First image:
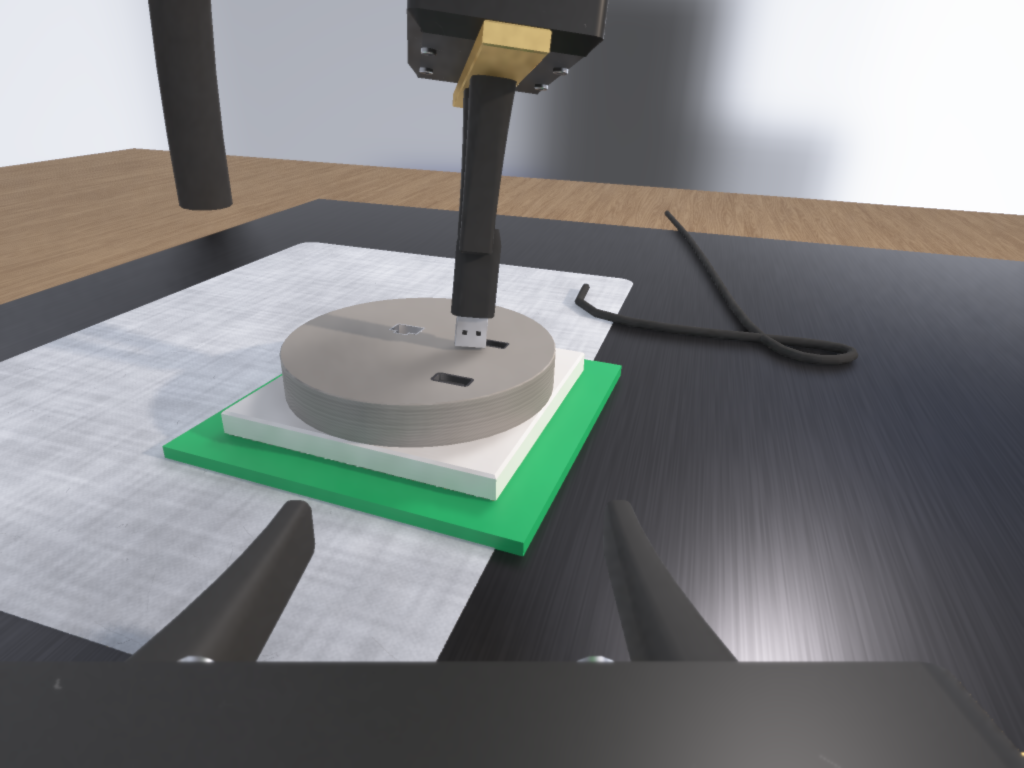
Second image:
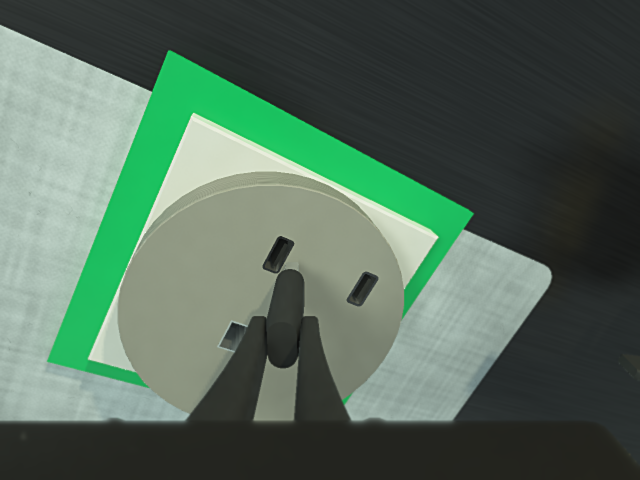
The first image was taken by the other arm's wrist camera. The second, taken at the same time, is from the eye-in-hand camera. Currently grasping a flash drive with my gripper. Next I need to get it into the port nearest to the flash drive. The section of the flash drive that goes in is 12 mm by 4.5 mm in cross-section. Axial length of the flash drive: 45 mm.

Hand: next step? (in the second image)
Swing the flash drive's rear end 9° right and 8° away from the camera, pivoting on its leading end. Twist it 28° clockwise, as seen from its rear end. Shift the flash drive 3.2 mm left and 9.6 mm towards the camera. Then guide it straight in.
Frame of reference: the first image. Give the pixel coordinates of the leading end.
(469, 346)
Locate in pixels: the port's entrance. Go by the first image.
(490, 343)
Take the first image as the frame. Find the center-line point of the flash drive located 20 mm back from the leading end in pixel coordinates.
(474, 295)
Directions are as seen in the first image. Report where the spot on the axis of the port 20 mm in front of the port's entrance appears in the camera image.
(491, 295)
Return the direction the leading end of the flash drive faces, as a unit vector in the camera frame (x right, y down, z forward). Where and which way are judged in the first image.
[-0.11, 0.96, 0.26]
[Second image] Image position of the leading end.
(292, 277)
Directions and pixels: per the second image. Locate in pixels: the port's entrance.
(278, 255)
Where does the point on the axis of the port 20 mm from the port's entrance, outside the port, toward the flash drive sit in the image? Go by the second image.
(284, 283)
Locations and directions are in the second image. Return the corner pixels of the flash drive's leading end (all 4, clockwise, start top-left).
(286, 261), (298, 261), (299, 292), (286, 292)
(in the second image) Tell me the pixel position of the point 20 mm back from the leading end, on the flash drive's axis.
(288, 302)
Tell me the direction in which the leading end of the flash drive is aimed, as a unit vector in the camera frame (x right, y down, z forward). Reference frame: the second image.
[0.00, -0.31, 0.95]
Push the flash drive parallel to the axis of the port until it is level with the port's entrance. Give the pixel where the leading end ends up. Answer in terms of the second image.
(292, 276)
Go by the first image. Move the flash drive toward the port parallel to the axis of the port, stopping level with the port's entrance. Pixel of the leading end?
(469, 348)
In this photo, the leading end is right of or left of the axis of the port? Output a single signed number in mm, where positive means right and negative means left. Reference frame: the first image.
-8.3
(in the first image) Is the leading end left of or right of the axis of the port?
Left
